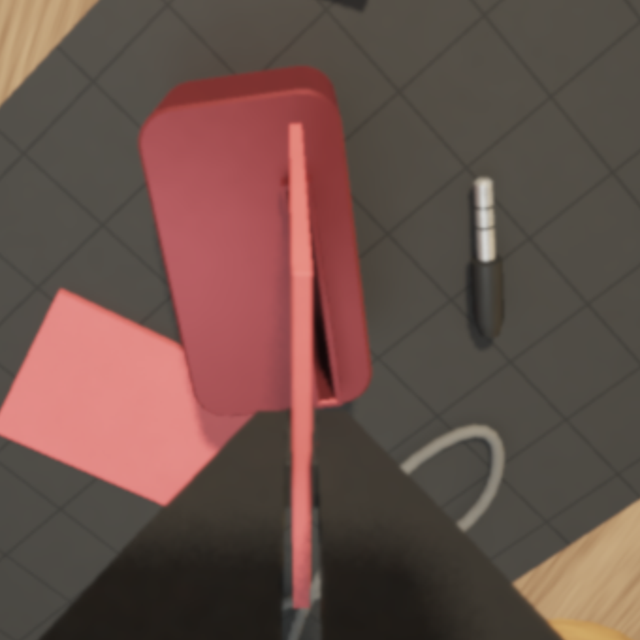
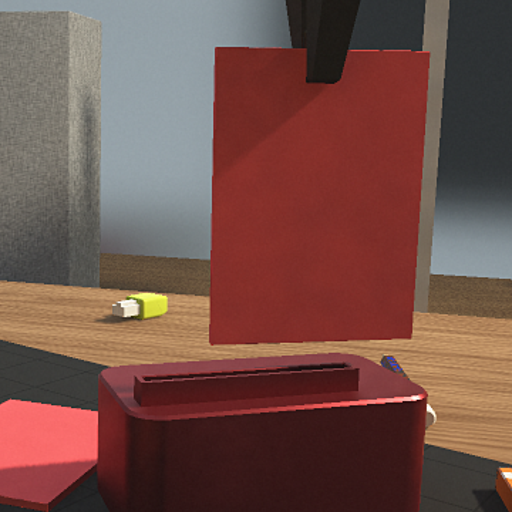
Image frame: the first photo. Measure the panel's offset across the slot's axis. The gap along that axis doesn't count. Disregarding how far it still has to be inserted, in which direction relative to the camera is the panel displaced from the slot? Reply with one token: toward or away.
toward
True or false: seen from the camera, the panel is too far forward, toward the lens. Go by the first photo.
True
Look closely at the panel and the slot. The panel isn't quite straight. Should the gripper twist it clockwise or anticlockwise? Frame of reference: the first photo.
anticlockwise
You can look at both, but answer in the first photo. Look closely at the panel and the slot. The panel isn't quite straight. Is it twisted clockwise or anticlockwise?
clockwise
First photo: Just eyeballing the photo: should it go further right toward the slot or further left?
It should go further right.
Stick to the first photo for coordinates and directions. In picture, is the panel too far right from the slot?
No
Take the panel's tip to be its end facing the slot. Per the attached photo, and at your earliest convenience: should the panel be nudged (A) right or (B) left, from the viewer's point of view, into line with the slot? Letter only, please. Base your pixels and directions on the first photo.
A
